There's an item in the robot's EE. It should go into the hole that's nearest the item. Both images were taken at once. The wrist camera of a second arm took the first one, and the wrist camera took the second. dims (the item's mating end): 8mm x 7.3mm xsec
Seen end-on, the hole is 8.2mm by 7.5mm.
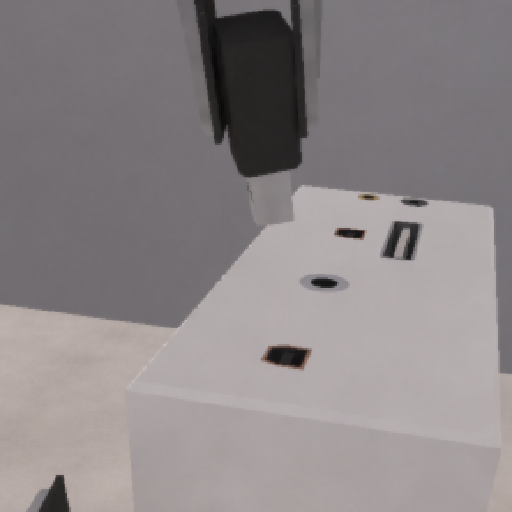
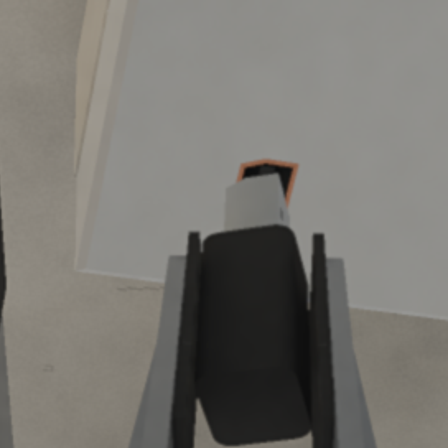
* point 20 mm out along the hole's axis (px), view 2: [281, 251]
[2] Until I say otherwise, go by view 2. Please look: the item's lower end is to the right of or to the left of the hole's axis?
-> left
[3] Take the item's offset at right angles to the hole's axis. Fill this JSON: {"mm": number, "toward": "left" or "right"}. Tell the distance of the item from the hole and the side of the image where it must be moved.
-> {"mm": 1.4, "toward": "right"}
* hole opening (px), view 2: [264, 187]
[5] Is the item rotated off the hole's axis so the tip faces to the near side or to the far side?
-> near side
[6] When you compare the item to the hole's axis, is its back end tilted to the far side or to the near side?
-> far side
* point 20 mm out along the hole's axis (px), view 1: [291, 260]
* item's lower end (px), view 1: [271, 214]
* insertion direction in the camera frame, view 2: [-0.12, -0.42, 0.90]
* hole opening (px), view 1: [286, 356]
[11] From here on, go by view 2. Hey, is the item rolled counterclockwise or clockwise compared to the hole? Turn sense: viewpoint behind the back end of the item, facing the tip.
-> counterclockwise
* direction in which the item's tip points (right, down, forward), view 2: [0.01, -0.65, 0.76]
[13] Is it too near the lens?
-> Yes
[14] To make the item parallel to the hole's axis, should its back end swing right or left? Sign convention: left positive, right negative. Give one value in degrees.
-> -10
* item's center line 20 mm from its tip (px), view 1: [260, 115]
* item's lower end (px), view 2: [257, 198]
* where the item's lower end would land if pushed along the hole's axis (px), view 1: [267, 331]
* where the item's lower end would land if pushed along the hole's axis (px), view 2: [237, 120]
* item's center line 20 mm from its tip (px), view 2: [255, 310]
